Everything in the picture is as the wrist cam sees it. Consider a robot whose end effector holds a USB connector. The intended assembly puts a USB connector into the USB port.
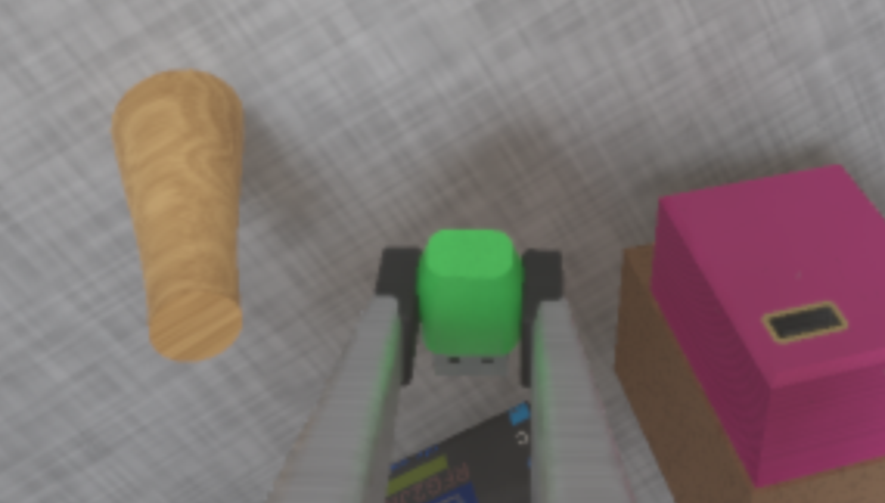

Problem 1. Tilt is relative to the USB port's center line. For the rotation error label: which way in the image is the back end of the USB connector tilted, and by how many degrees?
Right, 2.4°
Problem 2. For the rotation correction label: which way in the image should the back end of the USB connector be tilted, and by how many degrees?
Left, 2.4°
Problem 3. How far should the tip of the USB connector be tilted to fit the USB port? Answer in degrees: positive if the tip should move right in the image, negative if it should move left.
+2.4°
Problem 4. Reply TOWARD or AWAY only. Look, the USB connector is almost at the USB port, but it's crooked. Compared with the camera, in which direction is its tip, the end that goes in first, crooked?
AWAY
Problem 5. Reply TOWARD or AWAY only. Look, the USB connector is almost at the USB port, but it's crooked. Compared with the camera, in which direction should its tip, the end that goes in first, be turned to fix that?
TOWARD
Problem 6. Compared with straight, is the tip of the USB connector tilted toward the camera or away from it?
The tip is tilted 17.8° away from the camera.
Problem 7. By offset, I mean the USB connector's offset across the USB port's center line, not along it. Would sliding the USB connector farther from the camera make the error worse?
No
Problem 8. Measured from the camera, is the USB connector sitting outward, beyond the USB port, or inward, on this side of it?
Inward
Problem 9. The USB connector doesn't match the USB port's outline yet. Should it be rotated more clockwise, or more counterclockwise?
It should be rotated more counterclockwise.
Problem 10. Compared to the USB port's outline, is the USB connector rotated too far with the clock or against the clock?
with
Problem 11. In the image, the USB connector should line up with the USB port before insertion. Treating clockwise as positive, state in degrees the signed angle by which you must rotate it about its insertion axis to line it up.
-17.0°
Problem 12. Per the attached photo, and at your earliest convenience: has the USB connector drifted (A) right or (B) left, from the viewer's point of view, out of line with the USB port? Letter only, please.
B
